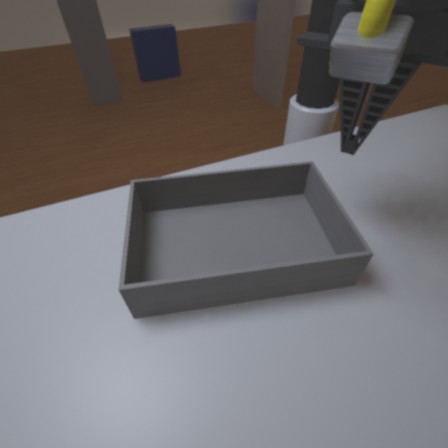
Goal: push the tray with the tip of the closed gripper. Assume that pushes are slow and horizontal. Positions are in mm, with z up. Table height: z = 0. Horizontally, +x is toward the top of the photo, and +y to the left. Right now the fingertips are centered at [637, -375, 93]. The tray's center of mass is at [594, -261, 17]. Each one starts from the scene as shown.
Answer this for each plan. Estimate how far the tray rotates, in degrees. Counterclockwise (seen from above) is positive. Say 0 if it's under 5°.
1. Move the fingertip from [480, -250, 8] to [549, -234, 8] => -16
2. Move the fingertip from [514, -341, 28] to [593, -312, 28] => 23
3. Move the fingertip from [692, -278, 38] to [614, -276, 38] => -11
